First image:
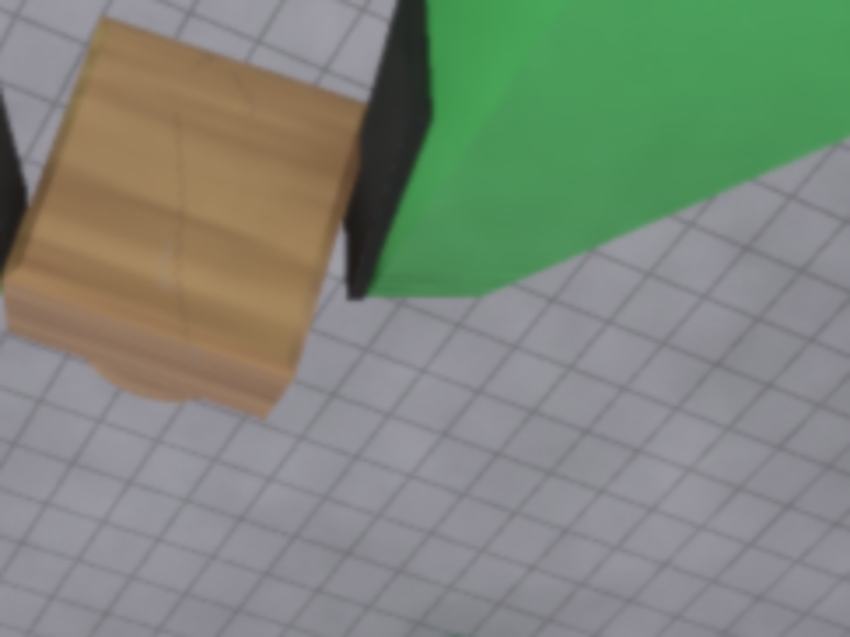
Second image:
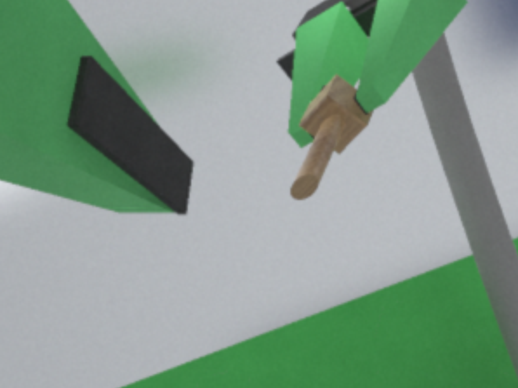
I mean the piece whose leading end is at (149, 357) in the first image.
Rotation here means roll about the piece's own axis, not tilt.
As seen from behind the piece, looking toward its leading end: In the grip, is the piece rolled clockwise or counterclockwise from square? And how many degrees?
18° clockwise
